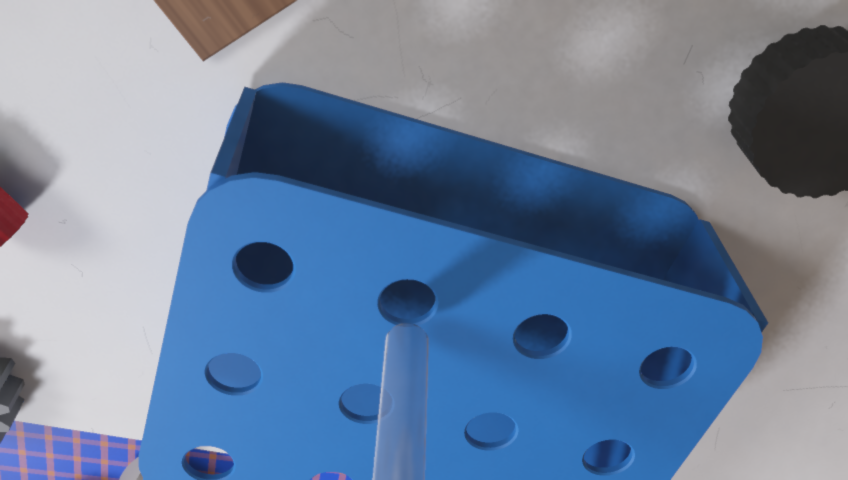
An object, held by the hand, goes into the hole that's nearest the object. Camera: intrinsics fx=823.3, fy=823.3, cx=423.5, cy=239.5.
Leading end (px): (407, 337)
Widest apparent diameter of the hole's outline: 57 px
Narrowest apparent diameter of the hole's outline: 44 px
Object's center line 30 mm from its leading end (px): (400, 447)
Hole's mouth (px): (407, 303)
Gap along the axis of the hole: 6 mm
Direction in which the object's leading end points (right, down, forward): [0.02, -0.56, 0.83]

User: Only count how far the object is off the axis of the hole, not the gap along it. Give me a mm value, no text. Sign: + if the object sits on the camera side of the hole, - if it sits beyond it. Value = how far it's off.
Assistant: -4

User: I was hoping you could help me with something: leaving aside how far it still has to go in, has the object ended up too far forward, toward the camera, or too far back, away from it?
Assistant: back
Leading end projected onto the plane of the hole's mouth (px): (407, 318)
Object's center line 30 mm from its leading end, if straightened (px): (408, 447)
